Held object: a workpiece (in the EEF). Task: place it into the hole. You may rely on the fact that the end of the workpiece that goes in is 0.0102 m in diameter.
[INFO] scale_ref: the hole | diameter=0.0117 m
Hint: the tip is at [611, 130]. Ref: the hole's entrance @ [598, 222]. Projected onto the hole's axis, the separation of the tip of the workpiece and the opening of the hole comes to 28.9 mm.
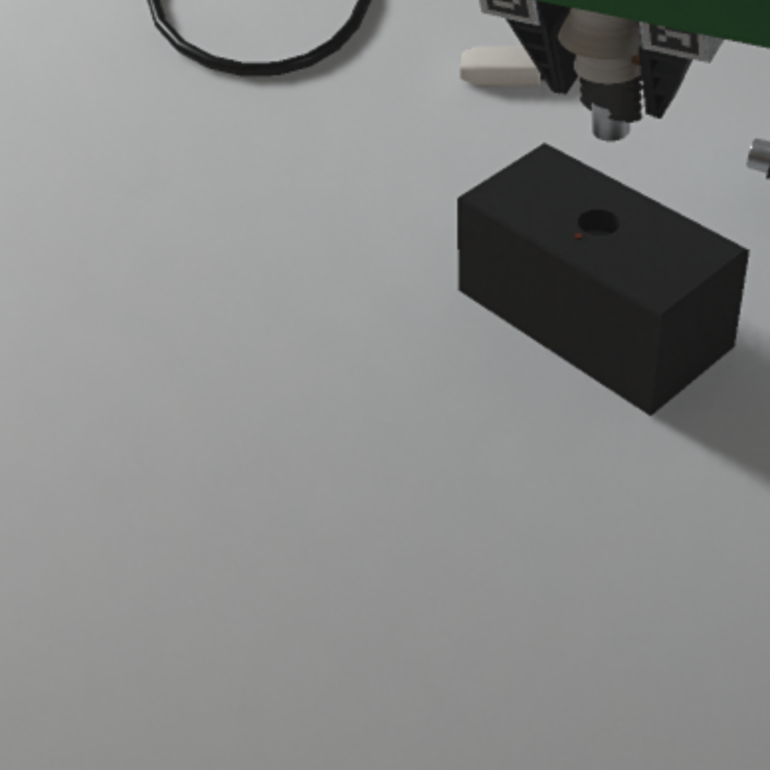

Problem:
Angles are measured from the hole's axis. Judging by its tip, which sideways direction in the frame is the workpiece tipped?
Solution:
Right
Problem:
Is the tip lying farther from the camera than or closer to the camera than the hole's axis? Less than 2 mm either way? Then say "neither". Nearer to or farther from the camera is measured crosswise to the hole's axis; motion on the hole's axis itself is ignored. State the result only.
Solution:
Farther
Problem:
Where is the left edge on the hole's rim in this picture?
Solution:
[577, 220]
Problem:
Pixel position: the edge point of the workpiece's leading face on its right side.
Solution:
[629, 130]
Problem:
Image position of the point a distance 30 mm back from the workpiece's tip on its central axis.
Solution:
[609, 35]
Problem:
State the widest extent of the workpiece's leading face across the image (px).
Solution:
37 px
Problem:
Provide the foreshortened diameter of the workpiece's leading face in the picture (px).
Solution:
21 px
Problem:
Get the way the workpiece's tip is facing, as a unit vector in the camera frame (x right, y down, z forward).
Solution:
[0.15, 0.80, 0.59]
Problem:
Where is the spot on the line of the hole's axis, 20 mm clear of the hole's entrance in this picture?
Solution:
[602, 165]
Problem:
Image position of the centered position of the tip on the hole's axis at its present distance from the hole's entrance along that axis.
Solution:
[604, 138]
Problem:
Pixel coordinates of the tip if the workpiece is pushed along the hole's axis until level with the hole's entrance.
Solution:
[605, 214]
